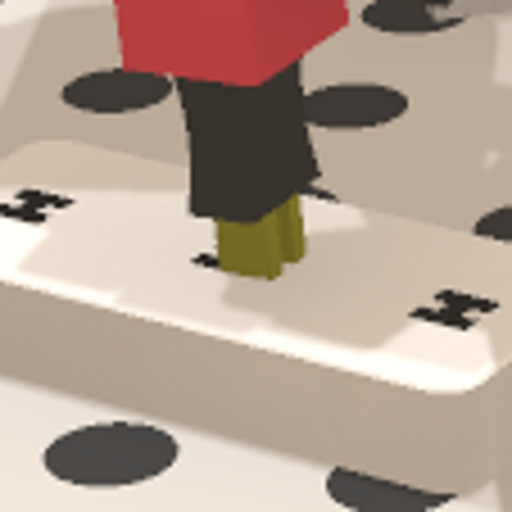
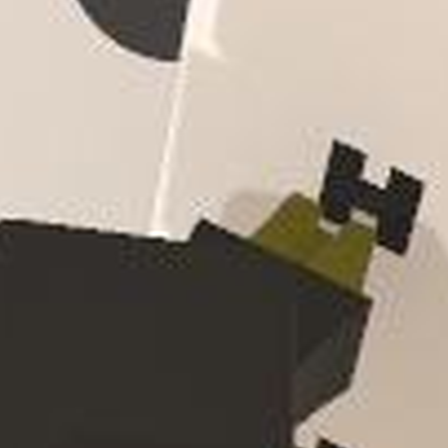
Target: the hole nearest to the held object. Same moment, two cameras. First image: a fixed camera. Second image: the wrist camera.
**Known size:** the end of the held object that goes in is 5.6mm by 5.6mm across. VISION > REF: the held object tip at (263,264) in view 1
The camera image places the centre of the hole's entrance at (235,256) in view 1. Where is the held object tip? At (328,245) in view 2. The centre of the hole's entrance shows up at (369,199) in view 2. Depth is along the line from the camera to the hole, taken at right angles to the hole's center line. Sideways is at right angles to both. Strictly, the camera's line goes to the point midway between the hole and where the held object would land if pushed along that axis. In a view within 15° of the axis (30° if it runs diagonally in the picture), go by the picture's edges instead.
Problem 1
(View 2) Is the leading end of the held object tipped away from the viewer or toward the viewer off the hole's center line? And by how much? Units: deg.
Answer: 3° away

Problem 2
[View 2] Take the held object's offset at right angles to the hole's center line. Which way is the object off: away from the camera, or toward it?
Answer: away

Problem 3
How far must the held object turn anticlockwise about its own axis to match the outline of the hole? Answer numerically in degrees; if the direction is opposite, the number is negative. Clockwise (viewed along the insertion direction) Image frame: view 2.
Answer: -2
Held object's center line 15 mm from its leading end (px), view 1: (244,107)
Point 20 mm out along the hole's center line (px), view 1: (221,49)
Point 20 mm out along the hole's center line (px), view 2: (200,398)
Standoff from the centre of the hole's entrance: 0.7 mm
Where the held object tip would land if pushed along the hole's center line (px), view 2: (334,239)
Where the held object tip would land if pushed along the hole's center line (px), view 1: (264,271)
